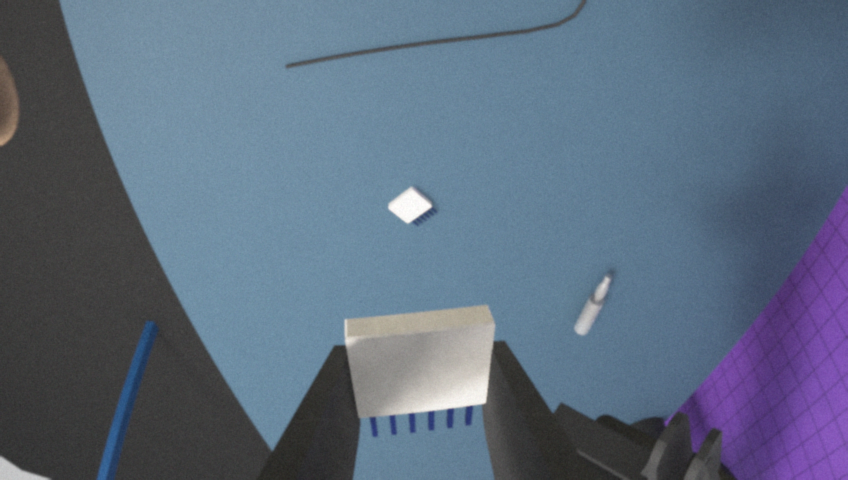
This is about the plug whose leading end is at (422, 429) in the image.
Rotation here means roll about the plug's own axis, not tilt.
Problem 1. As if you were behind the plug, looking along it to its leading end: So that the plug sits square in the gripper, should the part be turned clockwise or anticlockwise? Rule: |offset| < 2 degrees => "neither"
clockwise
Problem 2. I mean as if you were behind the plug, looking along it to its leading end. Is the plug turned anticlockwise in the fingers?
yes
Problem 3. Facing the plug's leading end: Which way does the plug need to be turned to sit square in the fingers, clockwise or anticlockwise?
anticlockwise
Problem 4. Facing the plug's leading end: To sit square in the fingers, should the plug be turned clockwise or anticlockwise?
anticlockwise
